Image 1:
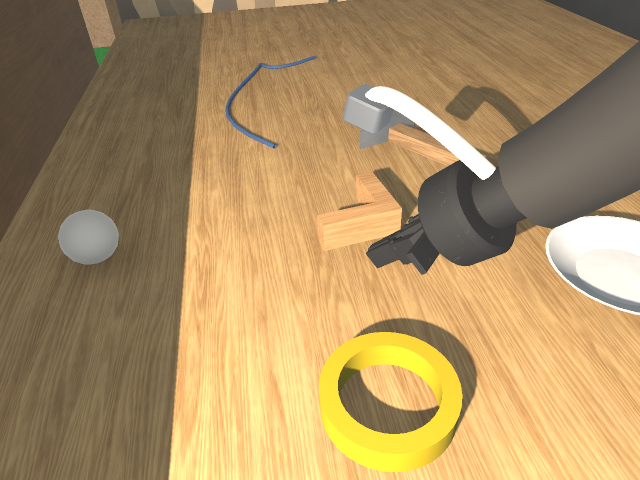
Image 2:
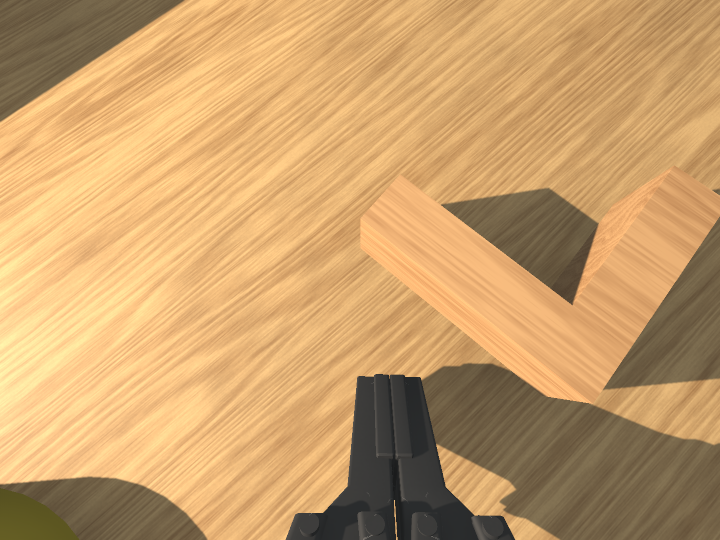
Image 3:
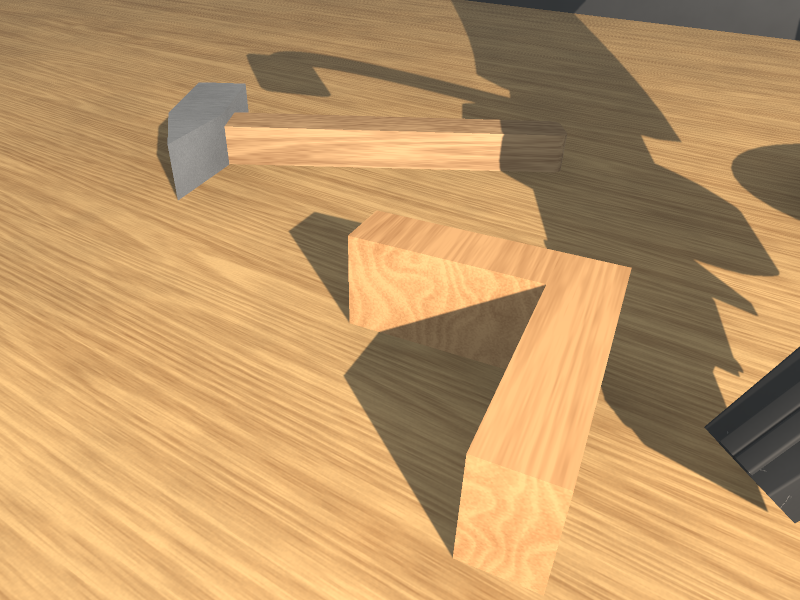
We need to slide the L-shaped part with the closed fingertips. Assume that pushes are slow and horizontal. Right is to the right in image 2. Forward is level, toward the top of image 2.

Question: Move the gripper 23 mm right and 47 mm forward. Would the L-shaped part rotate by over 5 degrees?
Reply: Yes.
